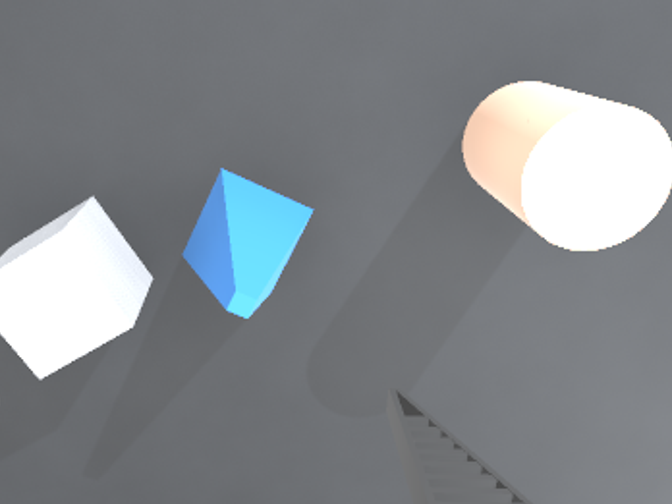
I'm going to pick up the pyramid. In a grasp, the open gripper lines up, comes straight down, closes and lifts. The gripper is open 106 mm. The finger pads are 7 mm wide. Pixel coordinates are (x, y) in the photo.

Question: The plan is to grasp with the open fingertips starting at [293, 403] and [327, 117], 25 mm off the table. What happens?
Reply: The fingers miss it, and close on air.
